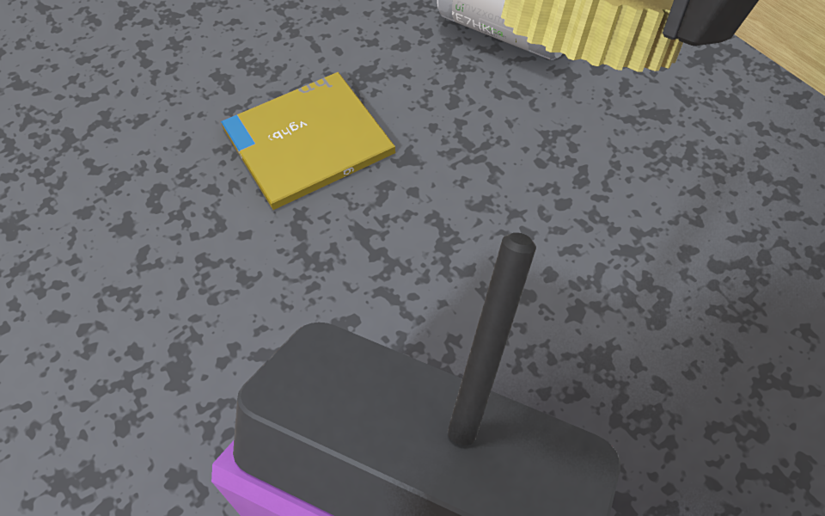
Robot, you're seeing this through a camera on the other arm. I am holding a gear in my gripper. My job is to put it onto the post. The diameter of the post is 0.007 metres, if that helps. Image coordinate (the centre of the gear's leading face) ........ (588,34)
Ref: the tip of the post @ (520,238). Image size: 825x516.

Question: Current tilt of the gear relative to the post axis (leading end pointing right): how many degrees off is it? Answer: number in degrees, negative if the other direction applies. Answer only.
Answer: -1
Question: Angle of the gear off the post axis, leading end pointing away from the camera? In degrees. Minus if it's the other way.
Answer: 2
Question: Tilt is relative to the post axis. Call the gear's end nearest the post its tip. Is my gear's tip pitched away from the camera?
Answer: Yes.
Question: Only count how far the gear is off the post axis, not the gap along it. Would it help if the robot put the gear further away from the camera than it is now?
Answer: No
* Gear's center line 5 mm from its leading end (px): (597,5)
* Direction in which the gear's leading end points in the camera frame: [-0.18, 0.81, 0.56]
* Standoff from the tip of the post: 41.1 mm
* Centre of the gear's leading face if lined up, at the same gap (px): (581,35)
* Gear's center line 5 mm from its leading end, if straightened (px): (597,5)
